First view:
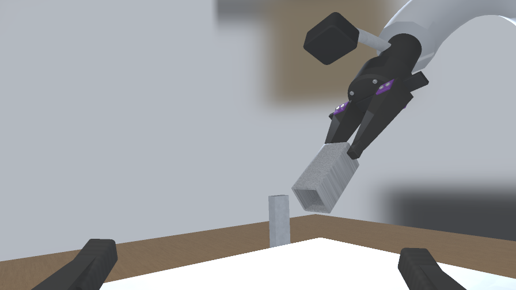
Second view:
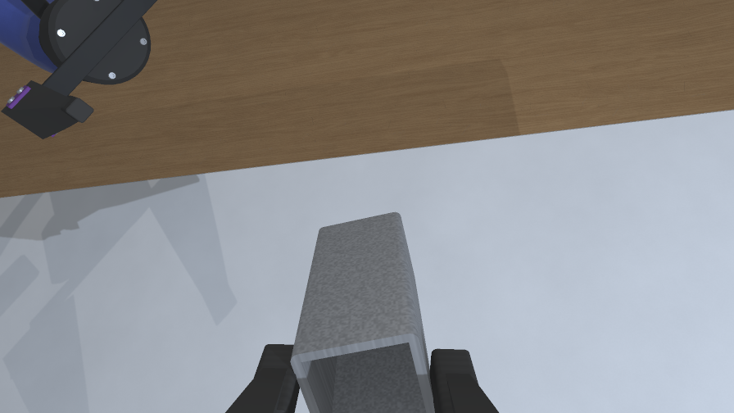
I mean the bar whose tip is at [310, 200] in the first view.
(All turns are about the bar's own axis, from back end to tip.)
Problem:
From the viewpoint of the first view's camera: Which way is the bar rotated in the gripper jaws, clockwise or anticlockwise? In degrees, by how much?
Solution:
Clockwise, 15 degrees

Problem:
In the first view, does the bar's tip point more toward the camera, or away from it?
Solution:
Toward

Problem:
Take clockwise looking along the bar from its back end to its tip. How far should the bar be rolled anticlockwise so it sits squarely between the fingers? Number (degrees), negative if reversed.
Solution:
-15

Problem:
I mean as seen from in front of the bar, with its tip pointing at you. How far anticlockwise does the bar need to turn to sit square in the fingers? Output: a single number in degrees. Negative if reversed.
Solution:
+15

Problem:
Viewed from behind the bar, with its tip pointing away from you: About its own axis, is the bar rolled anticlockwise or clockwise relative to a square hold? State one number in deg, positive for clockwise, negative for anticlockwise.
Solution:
-15
